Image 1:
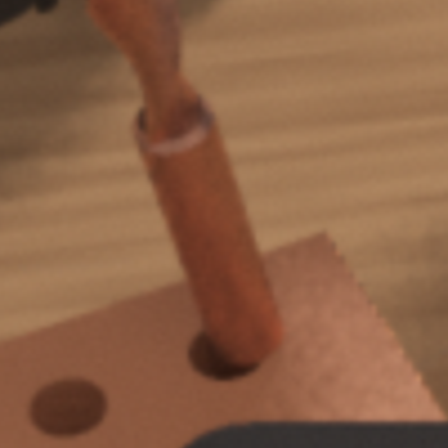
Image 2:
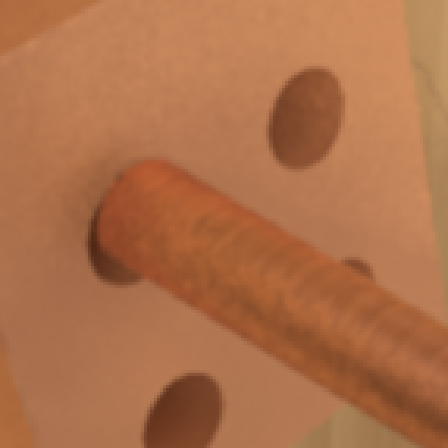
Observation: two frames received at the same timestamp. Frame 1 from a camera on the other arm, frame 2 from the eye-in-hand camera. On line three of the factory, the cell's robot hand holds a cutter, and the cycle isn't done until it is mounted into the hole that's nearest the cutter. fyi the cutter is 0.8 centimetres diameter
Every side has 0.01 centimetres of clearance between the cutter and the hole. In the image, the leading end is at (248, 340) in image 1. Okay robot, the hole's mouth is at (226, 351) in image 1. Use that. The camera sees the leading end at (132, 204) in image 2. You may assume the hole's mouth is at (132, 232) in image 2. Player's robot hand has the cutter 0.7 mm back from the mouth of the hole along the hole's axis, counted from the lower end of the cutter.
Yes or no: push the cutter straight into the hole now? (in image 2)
No. Swing the cutter's tail end 5° toward the top of the picture and 7° toward the viewer, pivoting on its leading end. Shift the cutter 1.8 mm toward the bottom of the picture and 1.8 mm away from the viewer. Then guide it straight in.
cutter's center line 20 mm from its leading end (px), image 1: (205, 215)
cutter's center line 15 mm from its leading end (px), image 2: (294, 302)
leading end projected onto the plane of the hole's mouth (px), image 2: (125, 201)
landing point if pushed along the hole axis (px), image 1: (249, 344)
